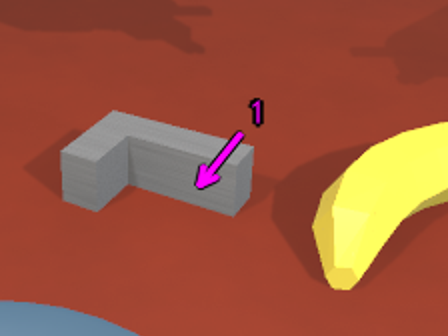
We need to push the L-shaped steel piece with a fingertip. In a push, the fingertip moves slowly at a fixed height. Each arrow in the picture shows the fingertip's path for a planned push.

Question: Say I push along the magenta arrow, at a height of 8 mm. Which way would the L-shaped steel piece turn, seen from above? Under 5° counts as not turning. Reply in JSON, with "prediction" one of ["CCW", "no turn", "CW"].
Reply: {"prediction": "CW"}
